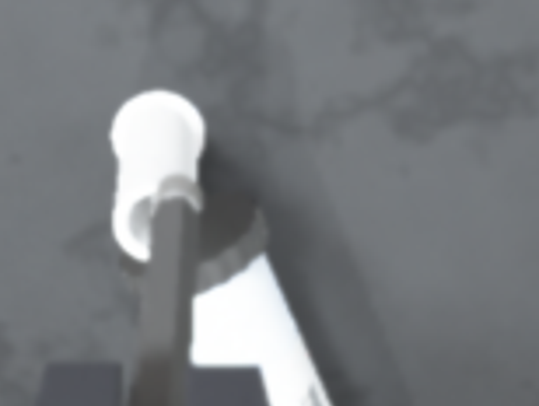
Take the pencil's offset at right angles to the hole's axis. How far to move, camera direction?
7.3 mm away from the camera.
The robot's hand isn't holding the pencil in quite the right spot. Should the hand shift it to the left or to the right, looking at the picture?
It should shift it to the left.
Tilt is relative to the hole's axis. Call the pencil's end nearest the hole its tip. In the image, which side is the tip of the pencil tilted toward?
Right
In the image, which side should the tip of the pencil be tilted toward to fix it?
Left
